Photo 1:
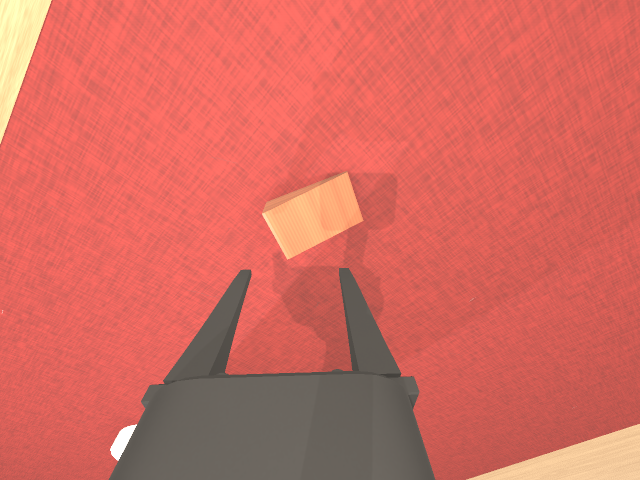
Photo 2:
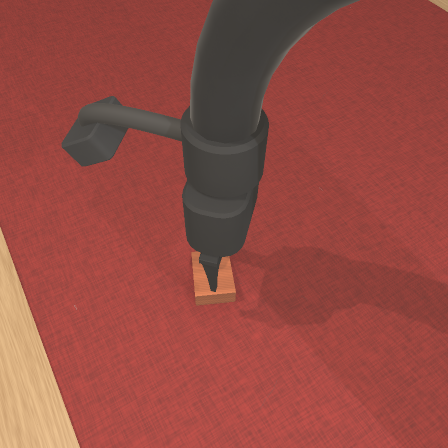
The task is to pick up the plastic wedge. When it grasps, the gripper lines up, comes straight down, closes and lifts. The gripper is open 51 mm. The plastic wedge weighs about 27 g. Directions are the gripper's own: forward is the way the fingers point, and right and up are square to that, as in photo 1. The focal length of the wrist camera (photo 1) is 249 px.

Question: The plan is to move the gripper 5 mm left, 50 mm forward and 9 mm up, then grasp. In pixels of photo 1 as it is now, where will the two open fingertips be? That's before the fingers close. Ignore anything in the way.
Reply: (255, 219) and (325, 219)

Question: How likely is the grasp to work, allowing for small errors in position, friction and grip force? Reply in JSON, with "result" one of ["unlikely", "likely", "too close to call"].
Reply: {"result": "unlikely"}

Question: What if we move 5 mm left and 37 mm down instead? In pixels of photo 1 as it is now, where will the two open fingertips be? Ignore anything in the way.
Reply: (251, 316) and (329, 315)
